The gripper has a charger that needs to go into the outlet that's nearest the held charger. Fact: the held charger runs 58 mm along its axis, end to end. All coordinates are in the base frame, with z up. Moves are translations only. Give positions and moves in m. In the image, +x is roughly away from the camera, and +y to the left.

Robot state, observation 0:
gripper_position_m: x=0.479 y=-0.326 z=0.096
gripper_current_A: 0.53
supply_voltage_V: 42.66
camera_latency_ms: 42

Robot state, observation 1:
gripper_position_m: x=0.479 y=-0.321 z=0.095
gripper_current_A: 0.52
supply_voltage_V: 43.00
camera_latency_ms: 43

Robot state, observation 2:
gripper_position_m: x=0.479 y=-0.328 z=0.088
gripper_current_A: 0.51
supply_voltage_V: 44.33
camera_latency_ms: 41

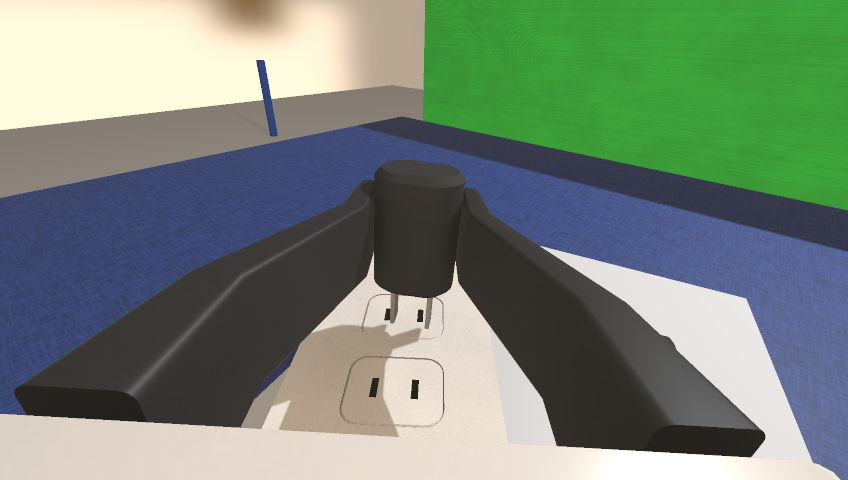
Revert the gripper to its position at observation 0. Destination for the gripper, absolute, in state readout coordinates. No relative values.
x=0.479 y=-0.326 z=0.096
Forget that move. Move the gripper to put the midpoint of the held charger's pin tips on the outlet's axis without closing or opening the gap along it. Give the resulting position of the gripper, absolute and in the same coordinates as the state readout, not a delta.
x=0.486 y=-0.325 z=0.088
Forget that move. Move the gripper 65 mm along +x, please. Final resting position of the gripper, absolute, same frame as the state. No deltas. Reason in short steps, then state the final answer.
Now at x=0.479 y=-0.328 z=0.088
Move by x=0.065 y=0.000 z=0.000
x: 0.479 + 0.065 = 0.544
y: -0.328 + 0.000 = -0.328
z: 0.088 + 0.000 = 0.088
Answer: x=0.544 y=-0.328 z=0.088
